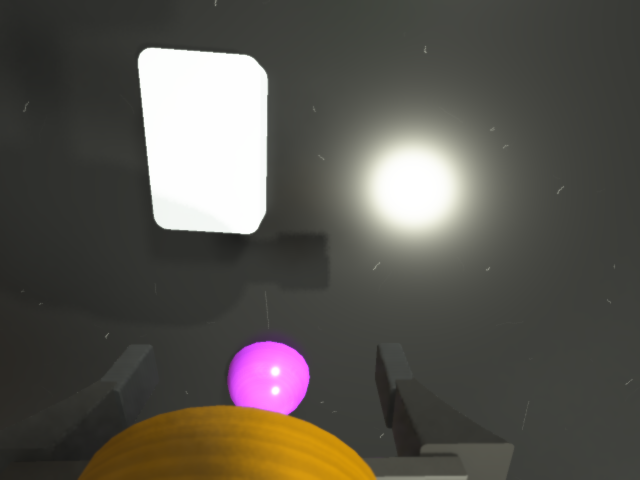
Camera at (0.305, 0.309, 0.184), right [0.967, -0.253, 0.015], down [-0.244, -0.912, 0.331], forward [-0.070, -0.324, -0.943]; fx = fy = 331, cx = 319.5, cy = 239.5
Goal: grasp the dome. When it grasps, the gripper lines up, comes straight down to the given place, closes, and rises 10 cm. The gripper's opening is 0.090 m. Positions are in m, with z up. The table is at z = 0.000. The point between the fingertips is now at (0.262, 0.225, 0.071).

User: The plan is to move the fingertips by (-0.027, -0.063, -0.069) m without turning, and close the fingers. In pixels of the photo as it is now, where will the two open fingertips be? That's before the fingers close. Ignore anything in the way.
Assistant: (203, 375) and (337, 374)

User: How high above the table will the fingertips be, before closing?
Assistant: 0.002 m

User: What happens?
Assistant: It's held firmly, and lifts cleanly.

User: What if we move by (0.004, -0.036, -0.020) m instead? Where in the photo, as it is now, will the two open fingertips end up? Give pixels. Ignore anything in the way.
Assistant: (211, 391) and (390, 390)

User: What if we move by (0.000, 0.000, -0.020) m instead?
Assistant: (176, 333) and (368, 332)

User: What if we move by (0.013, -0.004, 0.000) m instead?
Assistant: (190, 364) and (408, 363)

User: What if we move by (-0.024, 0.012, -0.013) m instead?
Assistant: (106, 333) and (311, 332)
